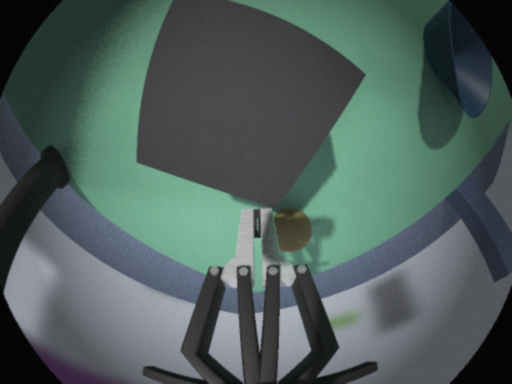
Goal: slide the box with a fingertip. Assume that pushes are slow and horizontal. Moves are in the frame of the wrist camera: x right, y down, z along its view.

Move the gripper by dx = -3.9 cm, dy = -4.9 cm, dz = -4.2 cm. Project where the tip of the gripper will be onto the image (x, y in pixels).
(183, 131)

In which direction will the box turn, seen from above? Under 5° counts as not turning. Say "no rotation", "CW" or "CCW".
CW

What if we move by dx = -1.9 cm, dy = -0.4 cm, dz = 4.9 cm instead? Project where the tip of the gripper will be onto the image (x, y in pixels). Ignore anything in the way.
(238, 205)

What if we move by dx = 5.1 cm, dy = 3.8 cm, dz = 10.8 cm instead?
(292, 231)

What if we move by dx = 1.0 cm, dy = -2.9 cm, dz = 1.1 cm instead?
(269, 178)

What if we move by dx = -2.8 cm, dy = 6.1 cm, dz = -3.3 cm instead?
(214, 313)

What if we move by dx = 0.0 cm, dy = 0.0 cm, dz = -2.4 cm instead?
(257, 222)

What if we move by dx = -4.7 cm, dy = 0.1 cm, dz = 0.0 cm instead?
(194, 216)

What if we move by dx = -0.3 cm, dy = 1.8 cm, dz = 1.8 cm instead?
(253, 233)

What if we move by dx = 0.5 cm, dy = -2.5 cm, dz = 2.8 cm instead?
(262, 183)
